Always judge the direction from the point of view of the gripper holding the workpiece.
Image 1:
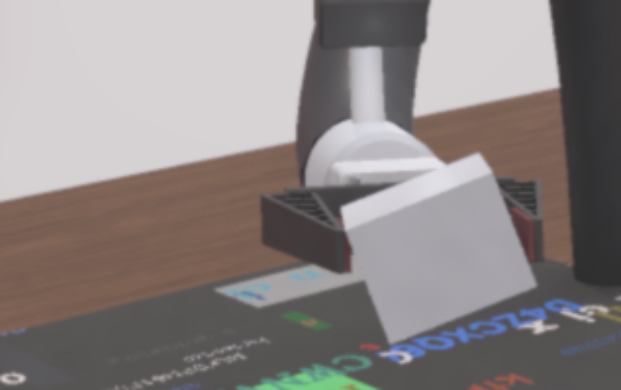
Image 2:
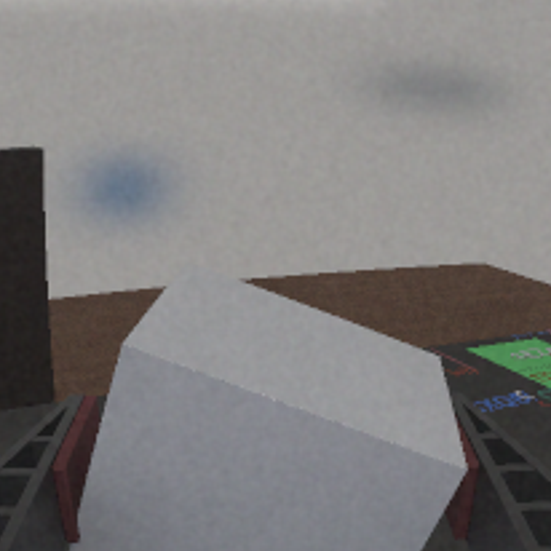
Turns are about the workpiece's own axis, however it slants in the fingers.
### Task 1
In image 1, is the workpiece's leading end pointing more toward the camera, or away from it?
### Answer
Toward
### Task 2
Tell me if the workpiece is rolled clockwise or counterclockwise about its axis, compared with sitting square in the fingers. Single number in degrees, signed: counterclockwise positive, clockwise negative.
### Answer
-20
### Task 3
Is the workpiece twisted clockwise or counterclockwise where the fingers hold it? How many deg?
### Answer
Clockwise, 20°
